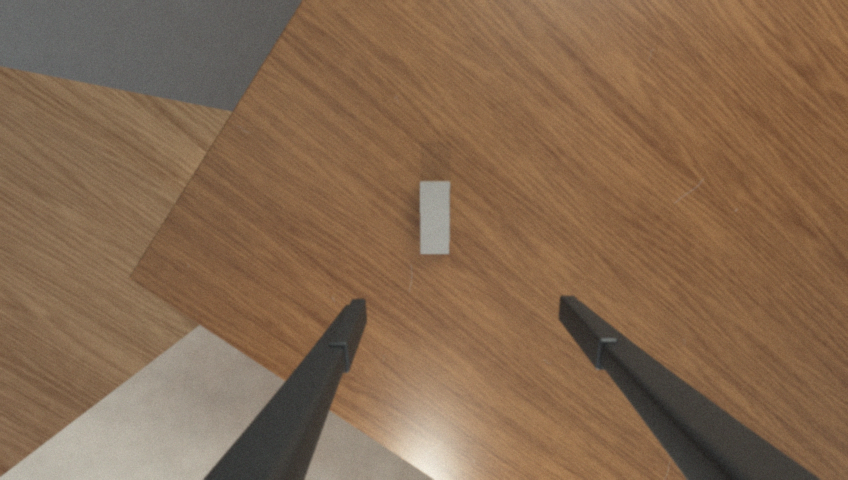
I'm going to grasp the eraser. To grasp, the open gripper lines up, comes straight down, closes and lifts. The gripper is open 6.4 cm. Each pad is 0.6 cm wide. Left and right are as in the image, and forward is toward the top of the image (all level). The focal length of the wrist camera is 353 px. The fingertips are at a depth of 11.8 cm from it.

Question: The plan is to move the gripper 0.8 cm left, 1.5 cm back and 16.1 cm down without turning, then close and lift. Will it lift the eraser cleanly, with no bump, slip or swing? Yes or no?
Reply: Yes
